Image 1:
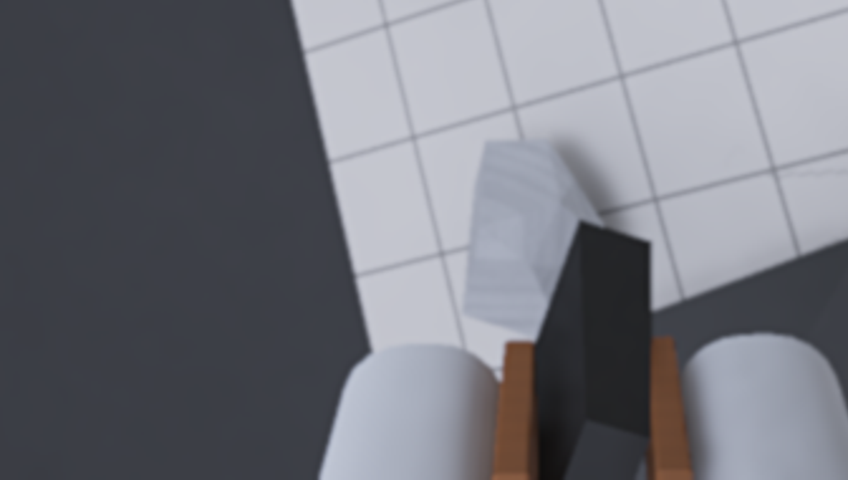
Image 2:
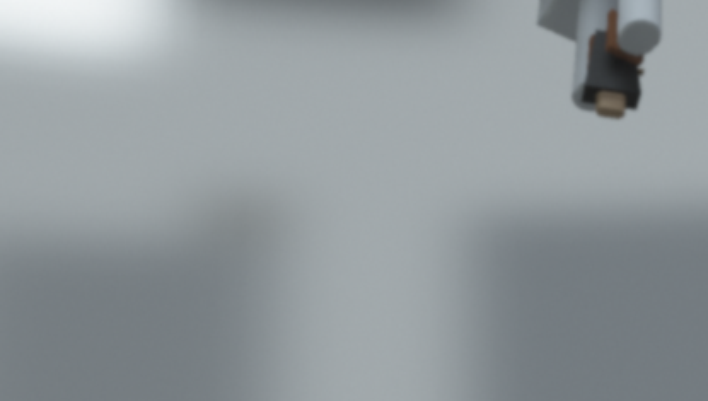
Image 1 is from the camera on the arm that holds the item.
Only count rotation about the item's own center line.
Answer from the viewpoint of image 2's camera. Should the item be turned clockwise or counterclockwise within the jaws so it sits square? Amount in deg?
clockwise, 20°

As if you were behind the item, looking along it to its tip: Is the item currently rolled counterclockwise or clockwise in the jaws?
clockwise

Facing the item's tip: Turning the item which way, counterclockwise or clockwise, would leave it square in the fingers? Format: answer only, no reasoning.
clockwise

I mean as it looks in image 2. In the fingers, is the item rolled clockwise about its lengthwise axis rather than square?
no
